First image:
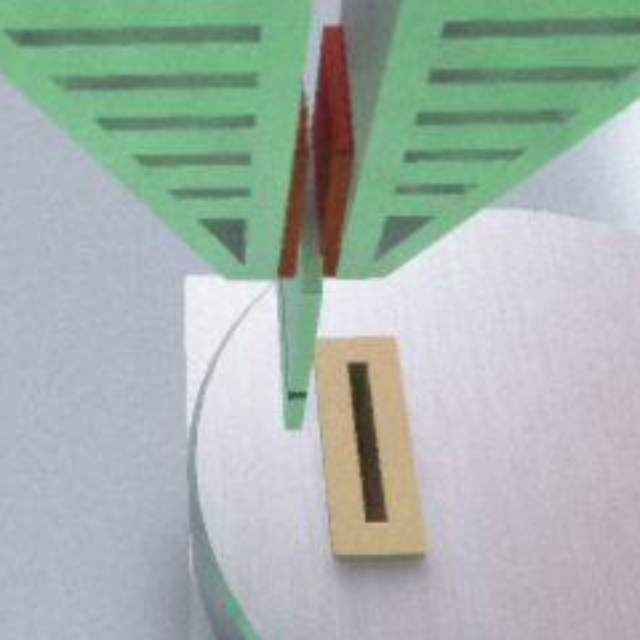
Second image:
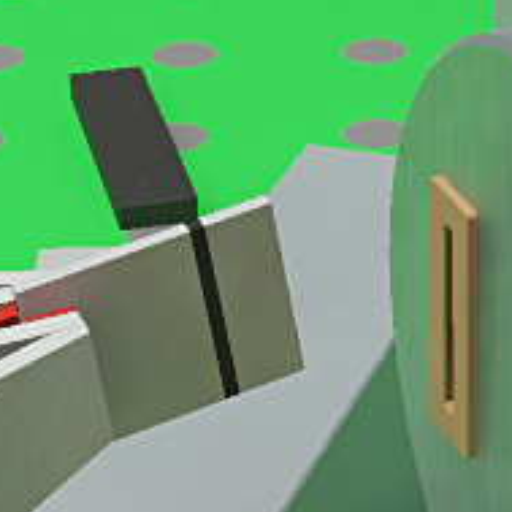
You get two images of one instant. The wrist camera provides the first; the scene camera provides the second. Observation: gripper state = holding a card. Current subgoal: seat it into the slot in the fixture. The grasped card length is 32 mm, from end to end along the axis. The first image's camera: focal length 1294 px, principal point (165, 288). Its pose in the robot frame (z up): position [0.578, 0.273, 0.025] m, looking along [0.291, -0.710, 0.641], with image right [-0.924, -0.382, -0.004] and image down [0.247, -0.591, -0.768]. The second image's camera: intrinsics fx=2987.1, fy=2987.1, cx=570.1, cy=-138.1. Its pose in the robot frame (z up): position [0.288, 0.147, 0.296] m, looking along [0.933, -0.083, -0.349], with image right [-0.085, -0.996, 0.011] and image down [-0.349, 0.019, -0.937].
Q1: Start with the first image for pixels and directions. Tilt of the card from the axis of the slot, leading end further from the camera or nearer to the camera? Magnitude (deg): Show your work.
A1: If it were straight, the card would be seen about 38° from end-on
It's seen about 29° from end-on
Its back end leans 38 - 29 = 9° nearer to the camera, so its leading end points further from the camera
Answer: Further, 9°
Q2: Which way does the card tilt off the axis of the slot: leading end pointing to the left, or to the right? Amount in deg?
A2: Left, 2°
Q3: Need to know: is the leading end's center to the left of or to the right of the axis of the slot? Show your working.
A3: Leading end at (287, 340), slot at (366, 438)
Gap along the axis ≈ 16.8 mm
Pushed straight in, it lands at (282, 418)
Its miss has a component of 85.7 px to the left
Scale that way ≈ 7.73 px/mm
Offset = 85.7 / 7.73 = 11.1 mm
Answer: Left
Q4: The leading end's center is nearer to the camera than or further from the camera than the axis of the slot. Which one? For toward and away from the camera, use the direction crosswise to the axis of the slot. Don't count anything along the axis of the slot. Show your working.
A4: The first image: leading end at (287, 340), slot at (366, 438)
The second image: leading end at (285, 283), slot at (448, 319)
Let g be the gap along the axis, d the offset away from the first image's camera, and s the offset to the right in the first image
s ≈ -11.1 mm
In the first image it looks 10.1 mm out along the axis: 0.56 g + 0.83 d + 0.05 s = 10.1
In the second image it looks 18.3 mm out along the axis: 0.94 g - 0.22 d - 0.26 s = 18.3
Solving: g = 16.8 mm, d = 1.5 mm
Answer: Further
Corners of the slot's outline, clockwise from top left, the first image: (347, 362), (367, 362), (387, 522), (366, 522)
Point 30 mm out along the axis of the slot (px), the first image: (389, 290)
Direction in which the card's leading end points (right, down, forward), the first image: [0.03, 0.51, 0.86]
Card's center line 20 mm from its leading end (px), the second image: (130, 340)
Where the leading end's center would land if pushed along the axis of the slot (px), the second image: (413, 256)
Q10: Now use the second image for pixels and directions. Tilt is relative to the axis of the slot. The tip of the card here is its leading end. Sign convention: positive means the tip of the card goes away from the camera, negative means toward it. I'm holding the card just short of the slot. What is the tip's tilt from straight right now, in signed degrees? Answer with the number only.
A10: -4
